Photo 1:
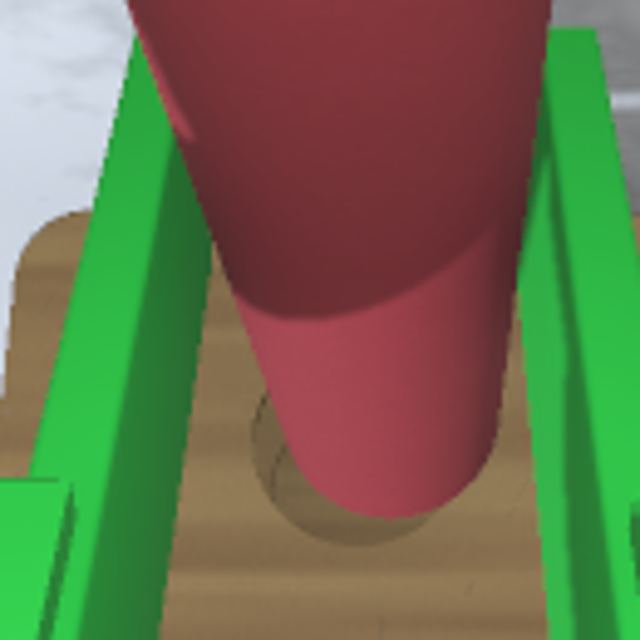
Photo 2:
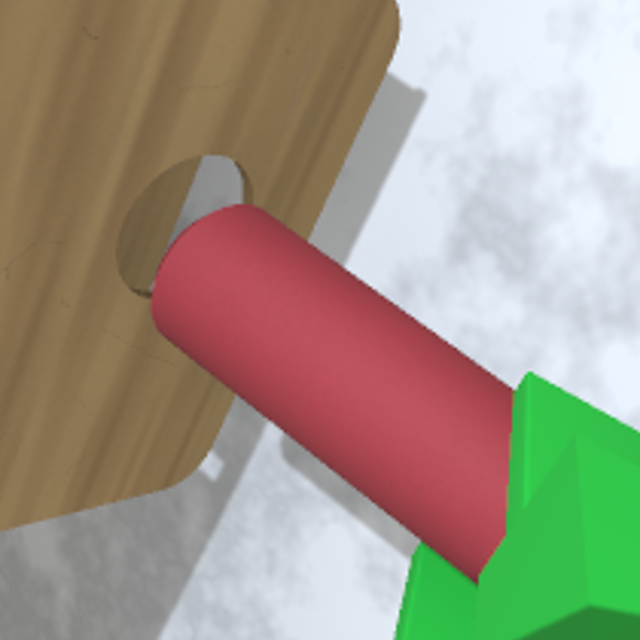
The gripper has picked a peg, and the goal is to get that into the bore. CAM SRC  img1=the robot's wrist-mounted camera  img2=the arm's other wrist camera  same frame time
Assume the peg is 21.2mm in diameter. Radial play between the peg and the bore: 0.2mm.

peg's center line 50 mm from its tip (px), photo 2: (500, 489)
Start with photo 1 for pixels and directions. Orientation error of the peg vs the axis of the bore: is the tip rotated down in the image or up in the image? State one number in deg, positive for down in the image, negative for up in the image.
1
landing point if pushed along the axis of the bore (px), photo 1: (391, 426)
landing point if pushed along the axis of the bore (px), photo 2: (187, 252)
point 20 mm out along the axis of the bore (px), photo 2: (296, 316)
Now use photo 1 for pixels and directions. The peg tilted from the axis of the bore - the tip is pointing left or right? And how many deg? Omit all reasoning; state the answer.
right, 2°
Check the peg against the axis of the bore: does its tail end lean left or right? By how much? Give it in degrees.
left, 2°
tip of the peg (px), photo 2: (207, 268)
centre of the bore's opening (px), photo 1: (358, 439)
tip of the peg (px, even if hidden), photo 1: (391, 416)
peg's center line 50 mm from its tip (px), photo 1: (368, 217)
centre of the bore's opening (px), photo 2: (188, 230)
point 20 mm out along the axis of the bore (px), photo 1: (353, 385)
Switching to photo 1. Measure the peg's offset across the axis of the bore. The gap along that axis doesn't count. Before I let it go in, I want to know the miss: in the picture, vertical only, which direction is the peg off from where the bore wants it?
Up
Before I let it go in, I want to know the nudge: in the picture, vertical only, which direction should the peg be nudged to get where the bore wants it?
Down
